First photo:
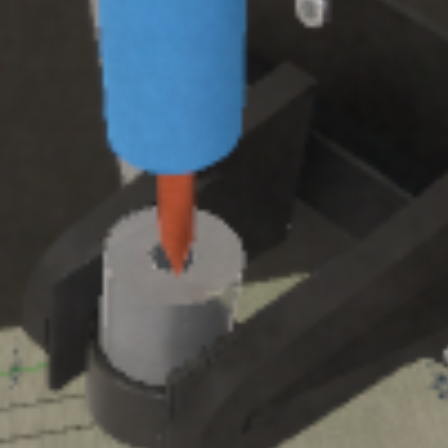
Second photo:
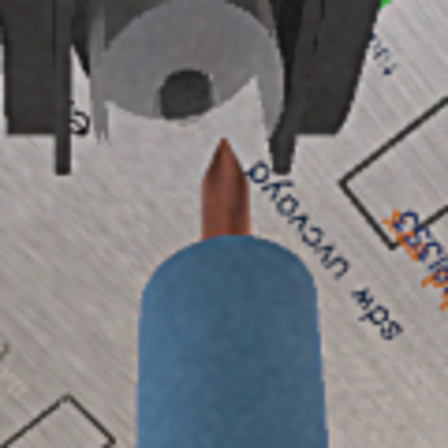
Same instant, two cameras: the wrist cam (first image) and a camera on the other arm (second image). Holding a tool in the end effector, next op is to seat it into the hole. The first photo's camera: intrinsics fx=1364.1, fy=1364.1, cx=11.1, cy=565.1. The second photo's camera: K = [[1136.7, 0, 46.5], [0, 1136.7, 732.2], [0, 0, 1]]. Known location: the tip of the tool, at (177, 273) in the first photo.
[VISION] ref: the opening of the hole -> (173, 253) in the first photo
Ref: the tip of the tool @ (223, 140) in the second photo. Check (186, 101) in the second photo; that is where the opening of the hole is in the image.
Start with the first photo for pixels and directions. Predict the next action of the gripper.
Swing the tool's tail end 5.2° right, pivoting on its tip. Shift the tool 1 mm left and 4 mm to the far side. Then guide it straight in.
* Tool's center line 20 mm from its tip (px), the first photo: (174, 121)
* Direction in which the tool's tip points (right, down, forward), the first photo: [0.12, 0.53, 0.84]
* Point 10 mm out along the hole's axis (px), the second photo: (195, 175)
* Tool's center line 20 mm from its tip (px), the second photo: (227, 316)
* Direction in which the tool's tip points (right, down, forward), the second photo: [0.06, -0.88, 0.47]
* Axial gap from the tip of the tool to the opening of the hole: 1 mm
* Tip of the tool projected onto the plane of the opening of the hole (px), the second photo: (222, 132)
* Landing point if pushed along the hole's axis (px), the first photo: (177, 280)
